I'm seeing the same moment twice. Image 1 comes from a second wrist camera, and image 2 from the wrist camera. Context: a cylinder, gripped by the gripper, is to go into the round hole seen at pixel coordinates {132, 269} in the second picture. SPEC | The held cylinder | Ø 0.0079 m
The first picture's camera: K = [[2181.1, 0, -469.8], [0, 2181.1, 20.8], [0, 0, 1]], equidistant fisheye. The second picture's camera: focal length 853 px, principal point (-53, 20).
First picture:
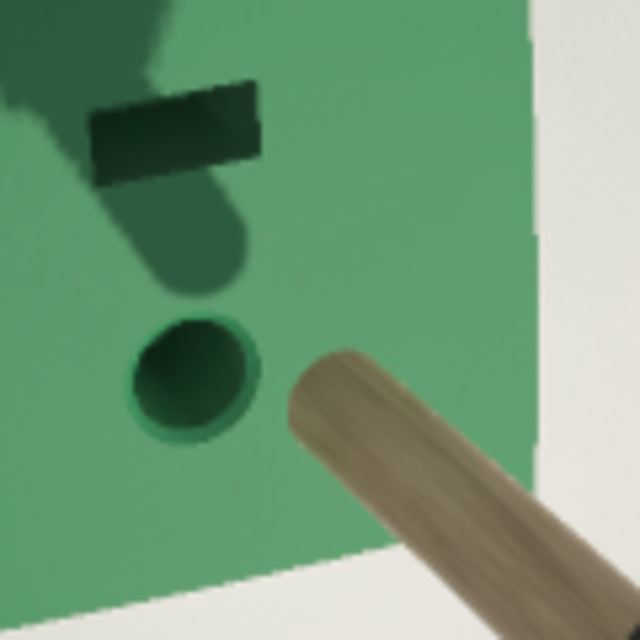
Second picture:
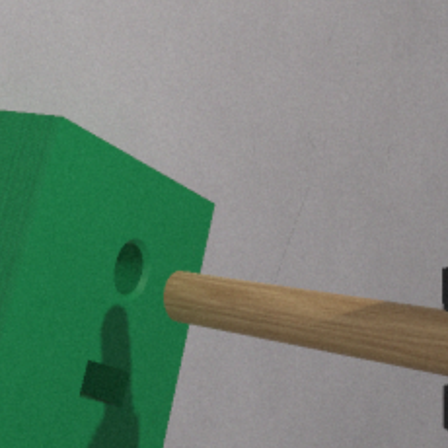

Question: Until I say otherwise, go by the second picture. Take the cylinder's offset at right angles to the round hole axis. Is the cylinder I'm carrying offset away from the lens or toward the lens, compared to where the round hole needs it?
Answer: It's offset toward the lens.
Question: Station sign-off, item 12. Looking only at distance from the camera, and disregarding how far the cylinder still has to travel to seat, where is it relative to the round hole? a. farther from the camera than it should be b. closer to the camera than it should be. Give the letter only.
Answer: b
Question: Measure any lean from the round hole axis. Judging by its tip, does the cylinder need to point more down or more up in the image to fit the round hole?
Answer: up
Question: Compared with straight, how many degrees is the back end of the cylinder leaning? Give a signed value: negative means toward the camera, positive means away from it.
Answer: -6.4°
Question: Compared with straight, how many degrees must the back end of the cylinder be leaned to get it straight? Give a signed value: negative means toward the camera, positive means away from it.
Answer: +6.4°
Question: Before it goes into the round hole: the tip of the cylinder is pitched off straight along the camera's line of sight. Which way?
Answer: Away from the lens
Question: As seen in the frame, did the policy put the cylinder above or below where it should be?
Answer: Below
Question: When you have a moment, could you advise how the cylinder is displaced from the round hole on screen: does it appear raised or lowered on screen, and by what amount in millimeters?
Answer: Lowered, 2.3 mm
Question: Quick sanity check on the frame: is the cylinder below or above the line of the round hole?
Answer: Below
